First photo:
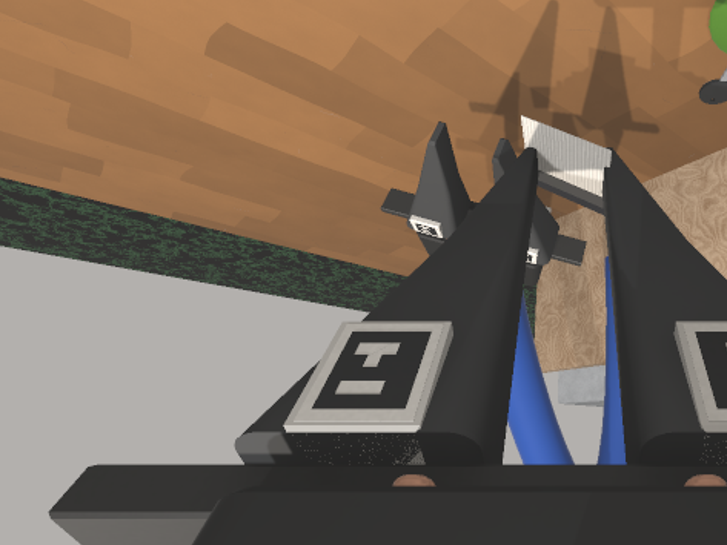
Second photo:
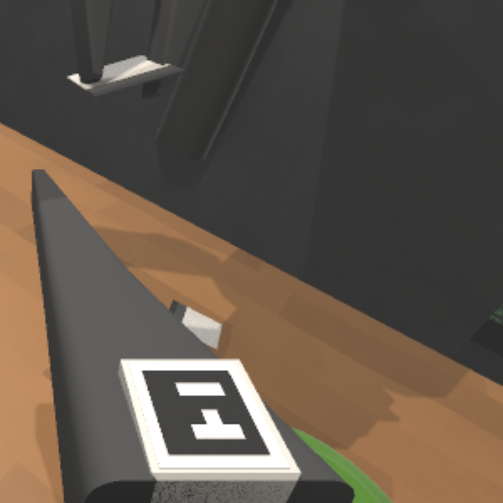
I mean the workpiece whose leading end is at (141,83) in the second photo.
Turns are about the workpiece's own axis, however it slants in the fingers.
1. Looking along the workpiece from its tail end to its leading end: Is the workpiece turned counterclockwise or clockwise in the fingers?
clockwise
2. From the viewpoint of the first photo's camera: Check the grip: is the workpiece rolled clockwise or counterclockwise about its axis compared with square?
clockwise
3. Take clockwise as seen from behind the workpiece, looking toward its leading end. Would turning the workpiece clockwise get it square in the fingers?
no
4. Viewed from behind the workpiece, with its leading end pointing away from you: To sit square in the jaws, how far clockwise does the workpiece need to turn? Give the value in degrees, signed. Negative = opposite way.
-28
